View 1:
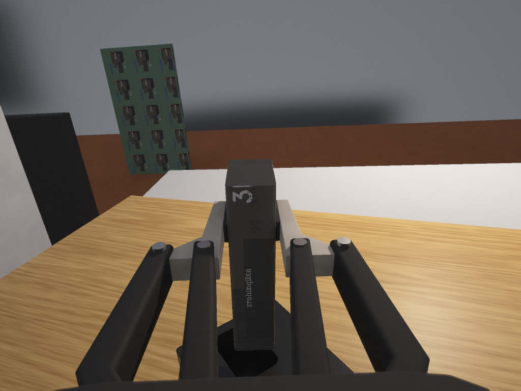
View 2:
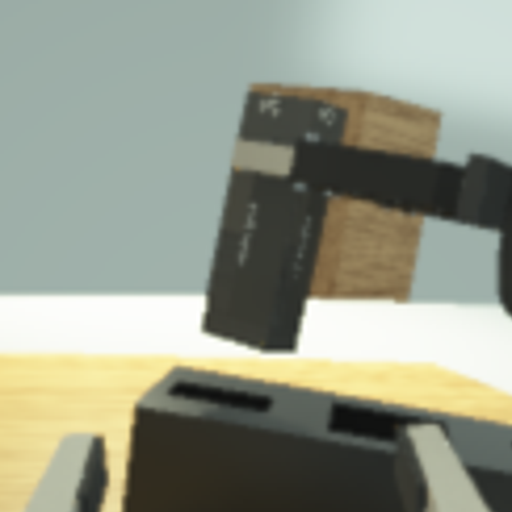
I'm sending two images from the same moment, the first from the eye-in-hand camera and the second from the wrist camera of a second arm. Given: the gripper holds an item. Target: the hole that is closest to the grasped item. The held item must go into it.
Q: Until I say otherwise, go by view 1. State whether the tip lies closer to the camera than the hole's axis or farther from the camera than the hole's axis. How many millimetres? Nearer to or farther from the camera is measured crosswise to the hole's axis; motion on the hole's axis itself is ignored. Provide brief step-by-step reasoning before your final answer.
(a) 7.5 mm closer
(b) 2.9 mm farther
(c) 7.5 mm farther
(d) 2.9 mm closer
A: View 1: tip at (254, 325), hole at (244, 349)
View 2: tip at (247, 343), hole at (221, 396)
Let g be the gap along the axis, d the offset away from view 1's camera, and s the offset to the right in view 1
s ≈ 6.4 mm
In view 1 it looks 10.3 mm out along the axis: 0.67 g + 0.74 d - 0.02 s = 10.3
In view 2 it looks 19.1 mm out along the axis: 0.97 g + 0.14 d + 0.2 s = 19.1
Solving: g = 18.8 mm, d = -2.9 mm
Final answer: d
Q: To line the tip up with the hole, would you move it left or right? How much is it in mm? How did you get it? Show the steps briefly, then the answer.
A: Tip at (254, 325), hole at (244, 349)
Gap along the axis ≈ 18.8 mm
Pushed straight in, it lands at (256, 352)
Its miss has a component of 12.1 px right
Scale that way ≈ 1.88 px/mm
Offset = 12.1 / 1.88 = 6.4 mm
Final answer: left, 6.4 mm
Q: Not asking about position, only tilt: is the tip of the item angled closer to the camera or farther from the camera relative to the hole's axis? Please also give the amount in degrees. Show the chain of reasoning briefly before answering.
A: If it were straight, the item would be seen about 45° from end-on
It's seen about 45° from end-on
Its back end leans 45 - 45 = 0°
Final answer: 0 degrees
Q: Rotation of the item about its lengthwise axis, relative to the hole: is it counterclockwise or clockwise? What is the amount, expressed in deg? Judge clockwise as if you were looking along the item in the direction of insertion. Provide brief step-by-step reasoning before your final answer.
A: Across its tip, its midline runs from (235, 326) to (272, 325)
Matched to the hole, that would run from (237, 334) to (269, 317)
So it's rolled about 32° clockwise
Final answer: clockwise, 32 degrees
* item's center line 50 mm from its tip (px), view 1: (252, 241)
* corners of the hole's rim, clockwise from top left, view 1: (210, 339), (246, 320), (281, 360), (241, 385)
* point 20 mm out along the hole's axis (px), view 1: (240, 321)
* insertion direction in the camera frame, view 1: [0.07, 0.91, 0.41]
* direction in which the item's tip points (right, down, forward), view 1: [0.01, 0.91, 0.42]
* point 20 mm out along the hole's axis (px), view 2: (229, 338)
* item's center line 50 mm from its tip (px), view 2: (277, 198)
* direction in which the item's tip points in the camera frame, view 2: [-0.20, 0.95, 0.22]
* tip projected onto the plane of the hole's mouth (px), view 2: (239, 396)
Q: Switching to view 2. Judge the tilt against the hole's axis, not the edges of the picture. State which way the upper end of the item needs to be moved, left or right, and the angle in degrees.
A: Left, 3 degrees
